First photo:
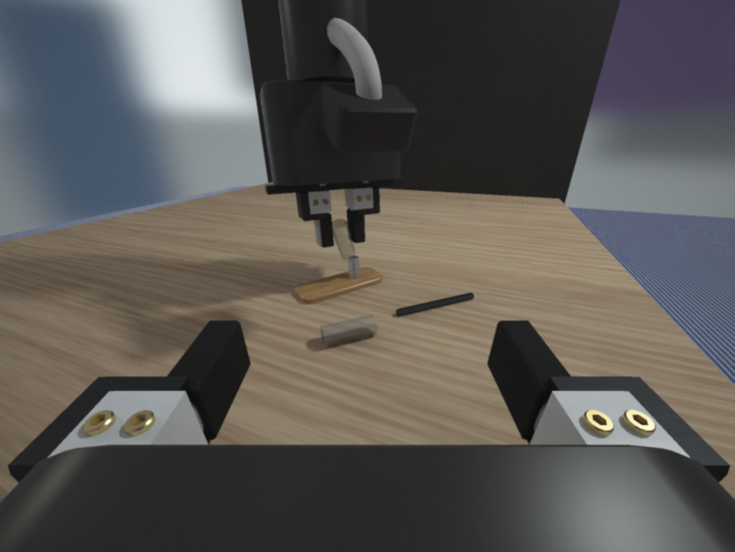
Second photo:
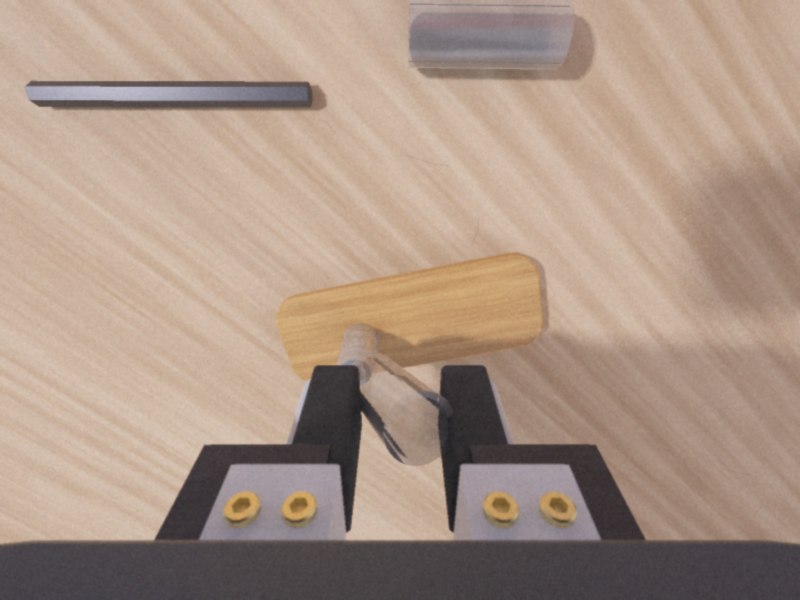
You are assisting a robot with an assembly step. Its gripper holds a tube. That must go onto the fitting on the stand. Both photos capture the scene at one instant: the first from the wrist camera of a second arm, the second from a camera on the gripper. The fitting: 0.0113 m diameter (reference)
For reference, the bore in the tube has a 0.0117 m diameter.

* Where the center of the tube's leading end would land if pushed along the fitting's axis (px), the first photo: x=348, y=257
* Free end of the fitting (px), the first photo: x=353, y=257
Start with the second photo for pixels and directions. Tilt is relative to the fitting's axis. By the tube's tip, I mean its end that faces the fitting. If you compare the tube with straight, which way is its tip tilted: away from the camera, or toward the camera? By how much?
Away from the camera, 21 degrees
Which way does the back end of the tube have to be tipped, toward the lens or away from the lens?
Away from the lens
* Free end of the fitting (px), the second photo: x=355, y=373
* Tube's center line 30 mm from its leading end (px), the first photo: x=340, y=230
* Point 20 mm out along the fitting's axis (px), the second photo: x=346, y=420
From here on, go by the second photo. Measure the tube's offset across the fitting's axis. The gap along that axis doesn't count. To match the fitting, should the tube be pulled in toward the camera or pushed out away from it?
Pushed out
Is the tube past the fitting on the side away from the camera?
No
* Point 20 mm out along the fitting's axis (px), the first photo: x=353, y=236
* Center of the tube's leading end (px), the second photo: x=372, y=378
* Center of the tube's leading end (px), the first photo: x=348, y=254
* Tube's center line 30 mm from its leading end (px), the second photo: x=408, y=416
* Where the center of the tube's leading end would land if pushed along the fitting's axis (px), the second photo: x=373, y=372
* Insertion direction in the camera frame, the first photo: [0.01, 0.90, 0.43]
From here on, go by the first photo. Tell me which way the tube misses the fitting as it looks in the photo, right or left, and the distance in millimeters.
Left, 5 millimeters
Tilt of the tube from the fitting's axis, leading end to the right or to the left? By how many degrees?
Right, 12°
